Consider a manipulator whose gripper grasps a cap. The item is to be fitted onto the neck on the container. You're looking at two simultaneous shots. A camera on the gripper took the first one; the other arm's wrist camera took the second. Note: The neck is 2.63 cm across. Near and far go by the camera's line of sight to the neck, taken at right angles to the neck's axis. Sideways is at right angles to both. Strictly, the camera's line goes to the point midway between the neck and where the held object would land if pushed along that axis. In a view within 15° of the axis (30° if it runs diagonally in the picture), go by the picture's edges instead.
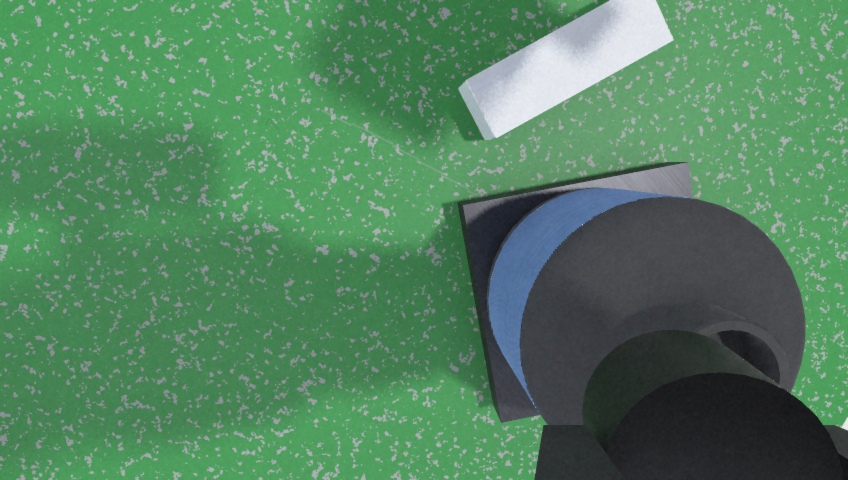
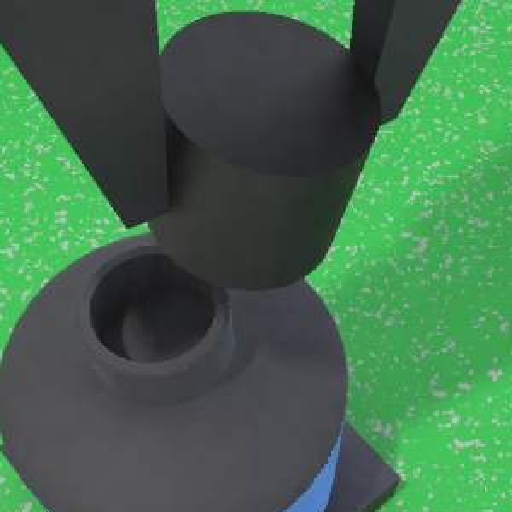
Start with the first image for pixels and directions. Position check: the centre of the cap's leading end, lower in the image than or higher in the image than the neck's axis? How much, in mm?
lower, 11.2 mm
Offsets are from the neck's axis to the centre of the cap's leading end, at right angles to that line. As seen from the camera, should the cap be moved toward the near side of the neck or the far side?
far
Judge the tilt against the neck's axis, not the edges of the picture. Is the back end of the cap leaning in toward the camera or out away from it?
toward
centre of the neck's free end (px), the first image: (728, 382)
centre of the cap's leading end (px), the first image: (671, 414)
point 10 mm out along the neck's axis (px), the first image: (759, 402)
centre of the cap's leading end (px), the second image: (241, 213)
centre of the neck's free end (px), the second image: (152, 306)
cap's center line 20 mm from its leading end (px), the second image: (264, 116)
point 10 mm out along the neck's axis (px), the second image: (143, 273)
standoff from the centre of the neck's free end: 13.1 mm
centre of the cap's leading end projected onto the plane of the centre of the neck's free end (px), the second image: (244, 260)
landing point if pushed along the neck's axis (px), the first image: (639, 386)
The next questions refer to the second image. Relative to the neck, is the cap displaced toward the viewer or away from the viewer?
Away from the viewer
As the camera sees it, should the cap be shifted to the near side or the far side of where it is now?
the near side
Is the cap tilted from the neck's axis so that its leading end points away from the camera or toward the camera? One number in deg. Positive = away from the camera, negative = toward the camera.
-1.4
